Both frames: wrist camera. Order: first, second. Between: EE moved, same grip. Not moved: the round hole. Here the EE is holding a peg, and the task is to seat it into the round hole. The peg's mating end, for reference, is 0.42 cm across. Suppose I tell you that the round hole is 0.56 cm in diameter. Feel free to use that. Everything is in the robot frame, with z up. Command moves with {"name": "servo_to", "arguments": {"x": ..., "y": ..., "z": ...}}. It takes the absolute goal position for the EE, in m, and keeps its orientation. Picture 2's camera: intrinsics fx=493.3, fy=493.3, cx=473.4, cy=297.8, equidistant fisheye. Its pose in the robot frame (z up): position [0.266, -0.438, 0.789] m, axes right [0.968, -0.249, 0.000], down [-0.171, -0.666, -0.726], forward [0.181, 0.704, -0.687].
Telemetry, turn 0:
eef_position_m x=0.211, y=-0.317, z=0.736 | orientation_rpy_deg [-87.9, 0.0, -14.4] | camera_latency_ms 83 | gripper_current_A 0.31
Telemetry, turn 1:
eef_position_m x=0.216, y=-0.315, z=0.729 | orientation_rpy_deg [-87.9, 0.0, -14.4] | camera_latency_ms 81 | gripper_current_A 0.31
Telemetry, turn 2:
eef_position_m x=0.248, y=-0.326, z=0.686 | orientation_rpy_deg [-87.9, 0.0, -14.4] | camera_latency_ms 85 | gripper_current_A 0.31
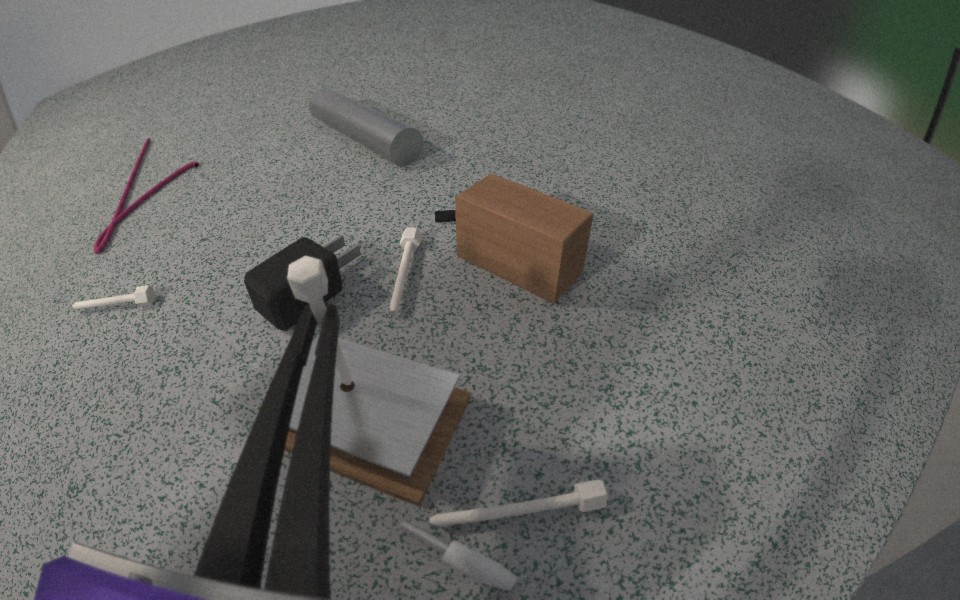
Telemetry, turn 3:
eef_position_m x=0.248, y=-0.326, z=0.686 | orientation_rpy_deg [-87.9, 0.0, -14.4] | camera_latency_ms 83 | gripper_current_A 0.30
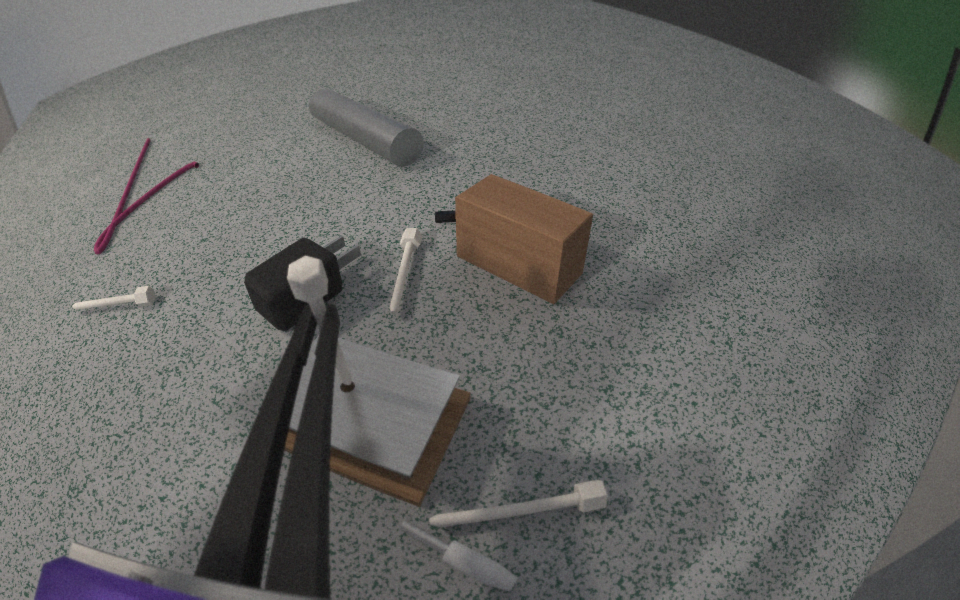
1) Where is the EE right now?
x=0.248, y=-0.326, z=0.686
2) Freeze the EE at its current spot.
{"name": "servo_to", "arguments": {"x": 0.248, "y": -0.326, "z": 0.686}}
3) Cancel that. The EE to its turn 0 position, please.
{"name": "servo_to", "arguments": {"x": 0.211, "y": -0.317, "z": 0.736}}
